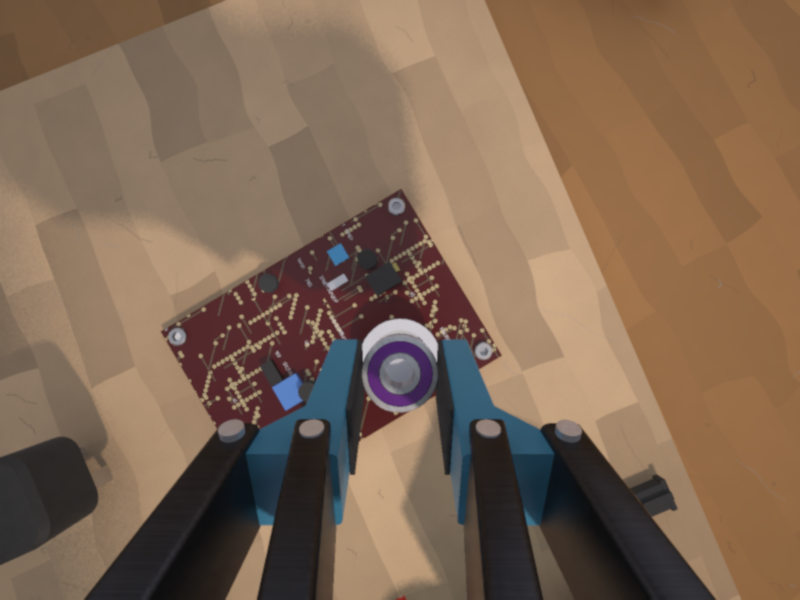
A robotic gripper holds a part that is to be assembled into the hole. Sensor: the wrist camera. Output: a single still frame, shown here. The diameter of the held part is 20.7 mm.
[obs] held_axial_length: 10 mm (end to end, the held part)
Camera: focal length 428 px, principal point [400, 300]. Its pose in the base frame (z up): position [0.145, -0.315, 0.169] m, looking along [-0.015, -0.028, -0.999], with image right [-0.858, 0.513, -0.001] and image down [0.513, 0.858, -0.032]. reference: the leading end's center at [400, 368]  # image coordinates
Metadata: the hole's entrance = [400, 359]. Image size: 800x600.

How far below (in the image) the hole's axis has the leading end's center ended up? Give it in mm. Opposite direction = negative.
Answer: -1
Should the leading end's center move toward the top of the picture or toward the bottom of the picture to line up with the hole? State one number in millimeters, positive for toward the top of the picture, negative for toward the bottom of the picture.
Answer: -1
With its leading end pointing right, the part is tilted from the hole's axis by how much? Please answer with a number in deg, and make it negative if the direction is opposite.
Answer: 0
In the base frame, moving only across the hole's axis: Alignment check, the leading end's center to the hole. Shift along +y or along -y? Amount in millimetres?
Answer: +y, 1 mm
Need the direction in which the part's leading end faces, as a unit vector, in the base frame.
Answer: [0.00, 0.00, -1.00]
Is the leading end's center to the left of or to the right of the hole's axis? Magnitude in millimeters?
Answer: 0 mm
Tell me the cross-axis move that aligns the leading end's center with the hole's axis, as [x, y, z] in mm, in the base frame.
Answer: [0.3, 0.5, 0.0]
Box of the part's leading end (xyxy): [364, 333, 435, 404]
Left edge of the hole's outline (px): [370, 359]
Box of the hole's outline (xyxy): [370, 330, 429, 389]
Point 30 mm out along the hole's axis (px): [400, 371]
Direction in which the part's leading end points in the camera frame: [0.00, 0.03, 1.00]
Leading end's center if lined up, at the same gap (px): [400, 370]
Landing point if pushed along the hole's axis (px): [400, 358]
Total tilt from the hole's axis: 0 deg
